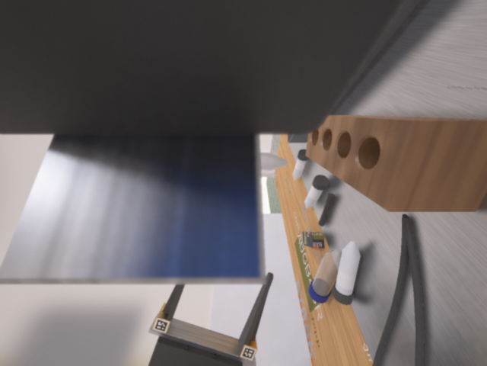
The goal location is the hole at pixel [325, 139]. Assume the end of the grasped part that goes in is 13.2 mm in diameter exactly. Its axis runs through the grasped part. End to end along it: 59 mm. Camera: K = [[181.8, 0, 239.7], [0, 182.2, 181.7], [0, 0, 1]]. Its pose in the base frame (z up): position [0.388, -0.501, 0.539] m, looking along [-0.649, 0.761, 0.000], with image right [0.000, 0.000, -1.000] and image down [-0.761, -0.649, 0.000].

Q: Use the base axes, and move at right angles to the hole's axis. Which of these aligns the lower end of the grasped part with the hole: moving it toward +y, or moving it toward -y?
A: +y

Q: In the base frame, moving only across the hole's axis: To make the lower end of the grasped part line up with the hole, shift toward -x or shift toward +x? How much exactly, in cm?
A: +x, 1.37 cm

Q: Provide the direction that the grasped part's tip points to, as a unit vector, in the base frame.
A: [-0.02, -0.07, -1.00]

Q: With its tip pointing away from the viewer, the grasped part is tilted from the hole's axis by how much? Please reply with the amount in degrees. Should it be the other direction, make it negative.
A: -3

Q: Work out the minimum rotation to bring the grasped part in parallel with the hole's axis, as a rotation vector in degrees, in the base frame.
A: [4, -1, 0]

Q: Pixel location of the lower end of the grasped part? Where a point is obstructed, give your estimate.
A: [287, 162]

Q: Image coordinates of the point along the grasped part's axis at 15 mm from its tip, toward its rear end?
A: [267, 161]

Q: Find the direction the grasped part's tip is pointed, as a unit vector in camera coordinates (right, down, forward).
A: [1.00, 0.06, -0.04]

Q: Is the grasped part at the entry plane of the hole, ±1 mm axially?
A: no

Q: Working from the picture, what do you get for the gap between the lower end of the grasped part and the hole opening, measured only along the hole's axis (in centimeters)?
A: 2.84 cm

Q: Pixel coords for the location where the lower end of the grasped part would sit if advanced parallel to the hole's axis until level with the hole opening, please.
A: [325, 162]
